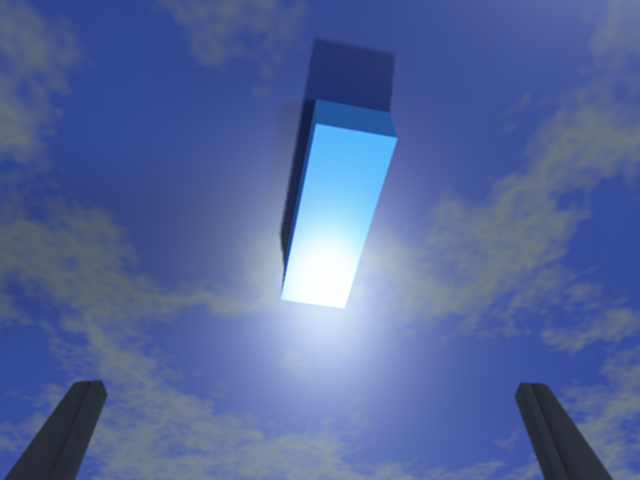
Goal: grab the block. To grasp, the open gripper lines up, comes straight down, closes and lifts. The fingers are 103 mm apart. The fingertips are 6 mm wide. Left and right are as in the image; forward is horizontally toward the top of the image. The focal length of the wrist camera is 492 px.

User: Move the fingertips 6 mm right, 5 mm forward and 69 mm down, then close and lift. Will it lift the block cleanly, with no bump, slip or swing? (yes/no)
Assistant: yes
